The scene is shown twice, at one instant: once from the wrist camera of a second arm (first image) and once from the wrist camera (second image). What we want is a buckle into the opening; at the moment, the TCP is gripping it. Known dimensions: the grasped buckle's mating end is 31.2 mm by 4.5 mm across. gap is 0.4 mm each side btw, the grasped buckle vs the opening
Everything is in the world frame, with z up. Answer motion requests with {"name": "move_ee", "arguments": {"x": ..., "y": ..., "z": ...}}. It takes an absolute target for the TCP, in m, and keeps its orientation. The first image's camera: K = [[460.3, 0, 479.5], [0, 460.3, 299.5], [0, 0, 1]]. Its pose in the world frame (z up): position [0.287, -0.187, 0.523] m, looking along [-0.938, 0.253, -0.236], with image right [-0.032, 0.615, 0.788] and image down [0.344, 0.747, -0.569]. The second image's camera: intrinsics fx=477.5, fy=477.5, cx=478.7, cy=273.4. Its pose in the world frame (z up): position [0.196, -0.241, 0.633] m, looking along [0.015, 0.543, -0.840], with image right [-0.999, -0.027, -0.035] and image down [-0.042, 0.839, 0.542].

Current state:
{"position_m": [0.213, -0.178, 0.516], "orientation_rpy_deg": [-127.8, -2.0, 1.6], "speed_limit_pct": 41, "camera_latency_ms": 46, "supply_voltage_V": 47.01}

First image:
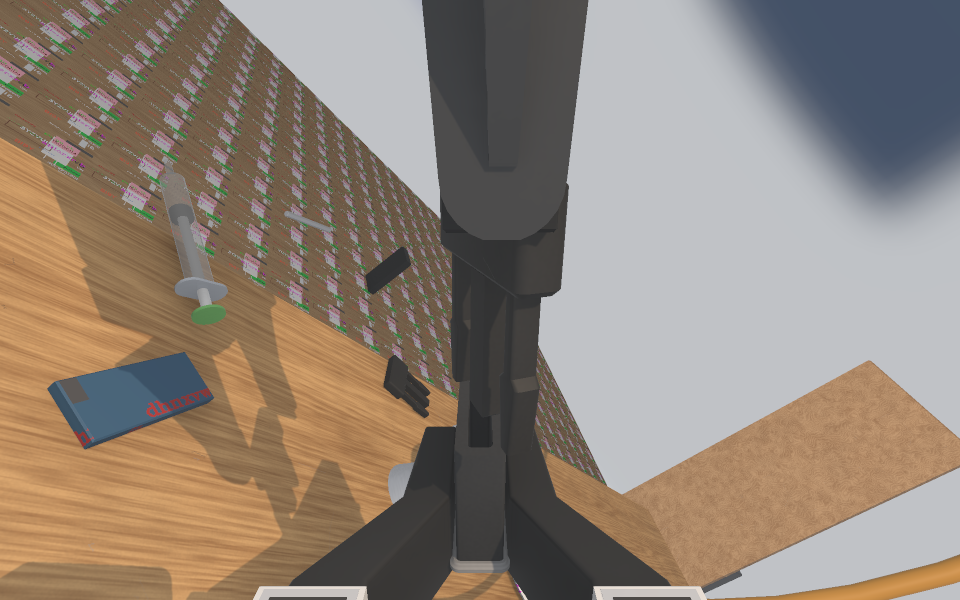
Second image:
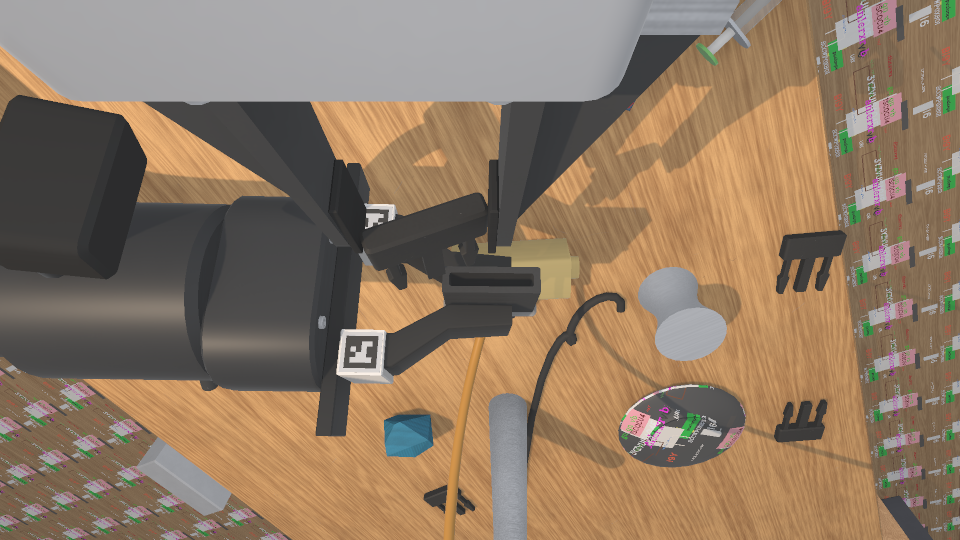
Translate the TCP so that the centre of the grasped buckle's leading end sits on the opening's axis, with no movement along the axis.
{"name": "move_ee", "arguments": {"x": 0.193, "y": -0.179, "z": 0.515}}
